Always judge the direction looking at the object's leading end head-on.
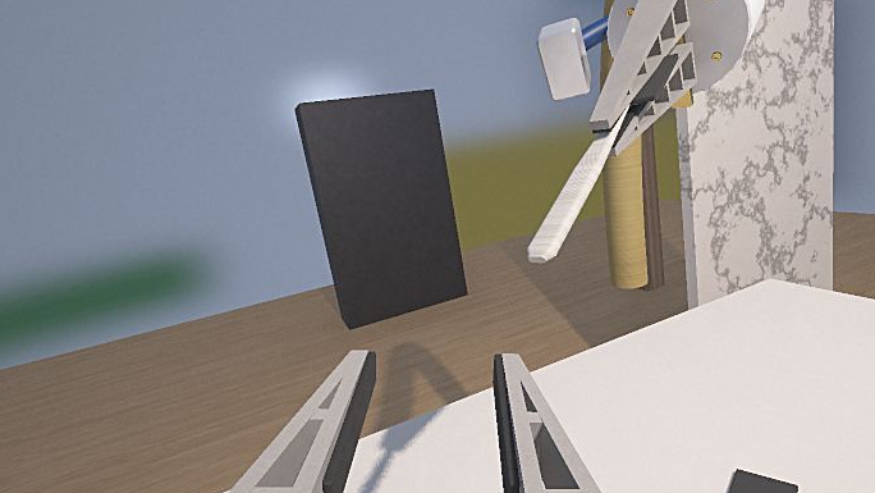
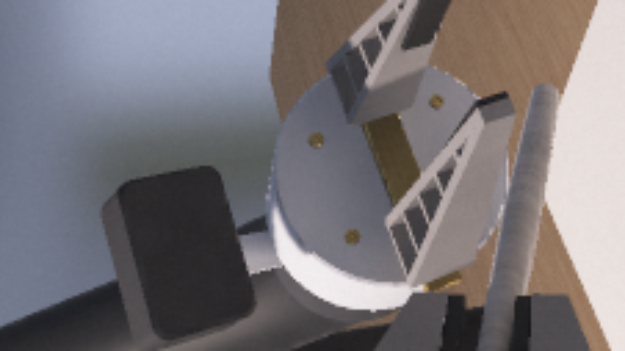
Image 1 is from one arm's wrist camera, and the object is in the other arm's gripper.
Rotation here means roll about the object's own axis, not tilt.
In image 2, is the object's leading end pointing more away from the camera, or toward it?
Away
